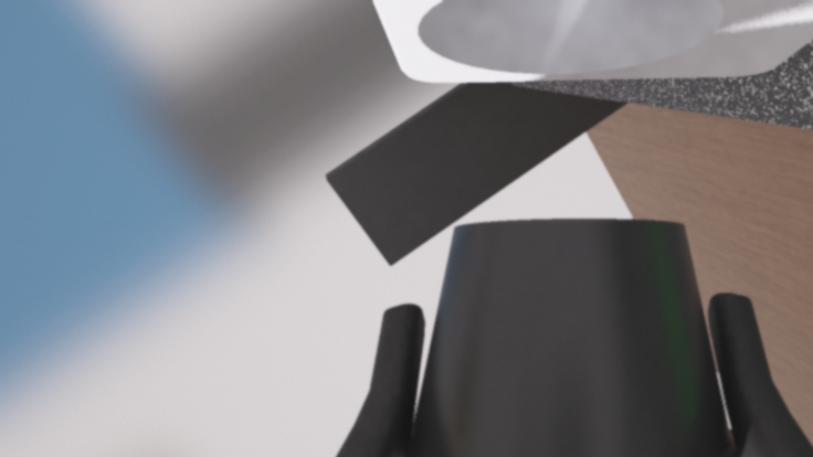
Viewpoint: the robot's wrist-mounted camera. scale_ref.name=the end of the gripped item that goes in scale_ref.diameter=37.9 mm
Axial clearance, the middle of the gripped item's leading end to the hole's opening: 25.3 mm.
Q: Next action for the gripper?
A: Move the gripped item 20.9 mm closer to the camera. Then slide it straight in.
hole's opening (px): (568, 32)
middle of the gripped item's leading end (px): (568, 227)
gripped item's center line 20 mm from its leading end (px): (568, 347)
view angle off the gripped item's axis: 86.0°
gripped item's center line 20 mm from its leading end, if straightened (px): (571, 347)
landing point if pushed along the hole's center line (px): (564, 74)
